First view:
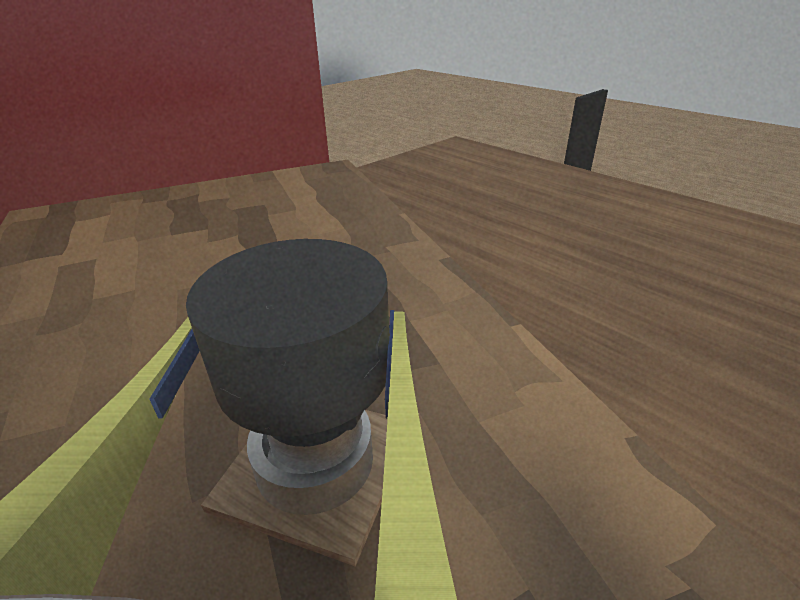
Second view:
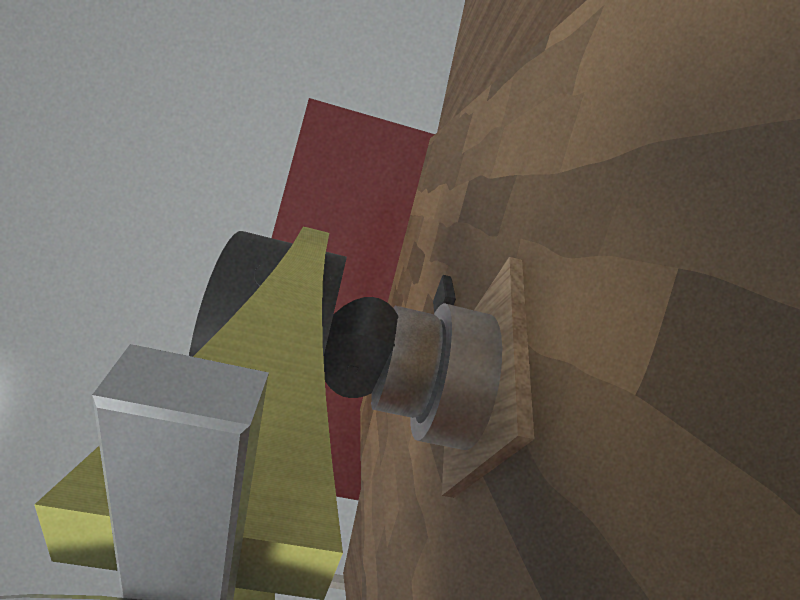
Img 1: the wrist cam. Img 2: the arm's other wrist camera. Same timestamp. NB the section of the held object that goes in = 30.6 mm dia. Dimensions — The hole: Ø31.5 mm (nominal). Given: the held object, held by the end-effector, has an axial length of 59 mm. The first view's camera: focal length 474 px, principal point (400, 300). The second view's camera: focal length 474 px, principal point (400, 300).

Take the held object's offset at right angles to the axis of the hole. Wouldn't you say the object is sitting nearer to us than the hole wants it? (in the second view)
Yes
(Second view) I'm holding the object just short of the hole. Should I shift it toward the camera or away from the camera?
I should shift it away from the camera.
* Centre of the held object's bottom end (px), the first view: (316, 434)
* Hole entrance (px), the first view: (309, 433)
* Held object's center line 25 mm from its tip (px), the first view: (306, 379)
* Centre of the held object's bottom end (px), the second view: (426, 366)
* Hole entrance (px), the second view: (429, 370)
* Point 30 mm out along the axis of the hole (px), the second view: (330, 348)
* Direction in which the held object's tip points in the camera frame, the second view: [0.96, 0.23, 0.13]
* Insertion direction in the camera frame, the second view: [0.96, 0.23, 0.13]
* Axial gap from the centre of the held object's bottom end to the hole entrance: 2 mm
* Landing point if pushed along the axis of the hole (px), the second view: (432, 367)
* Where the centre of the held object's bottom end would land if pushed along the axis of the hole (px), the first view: (317, 437)
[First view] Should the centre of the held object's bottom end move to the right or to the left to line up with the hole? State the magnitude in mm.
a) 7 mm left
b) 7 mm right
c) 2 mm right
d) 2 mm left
d
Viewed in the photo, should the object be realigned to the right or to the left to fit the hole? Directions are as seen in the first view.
Left
